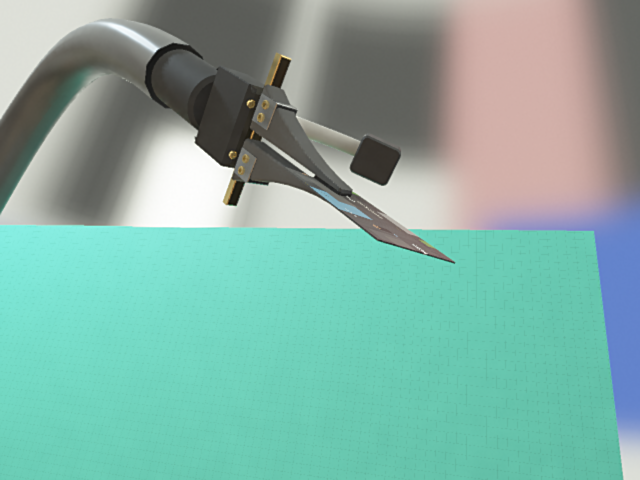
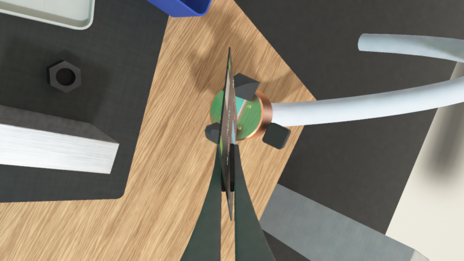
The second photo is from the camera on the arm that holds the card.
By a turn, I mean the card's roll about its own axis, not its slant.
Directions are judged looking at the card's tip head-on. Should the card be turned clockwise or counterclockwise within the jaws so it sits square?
Counterclockwise

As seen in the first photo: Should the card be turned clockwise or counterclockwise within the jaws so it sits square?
Counterclockwise

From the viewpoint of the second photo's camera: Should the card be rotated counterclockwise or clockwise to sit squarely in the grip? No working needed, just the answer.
Clockwise

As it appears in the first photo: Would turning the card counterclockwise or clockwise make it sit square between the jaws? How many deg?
Counterclockwise, 5.6°
